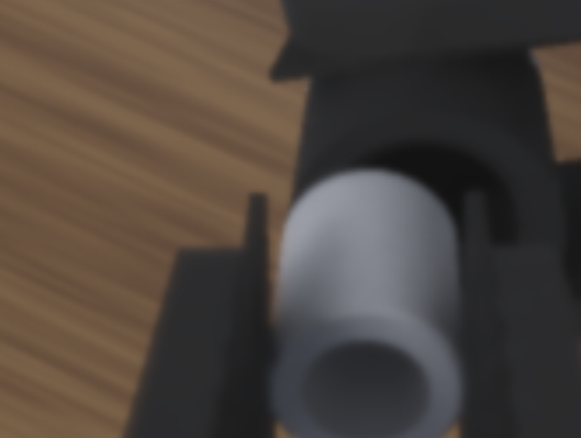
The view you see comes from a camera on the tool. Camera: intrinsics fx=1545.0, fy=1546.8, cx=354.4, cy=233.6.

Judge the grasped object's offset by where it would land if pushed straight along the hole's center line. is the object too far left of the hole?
yes
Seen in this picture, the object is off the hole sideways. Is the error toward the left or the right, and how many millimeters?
Toward the left, 4.1 mm
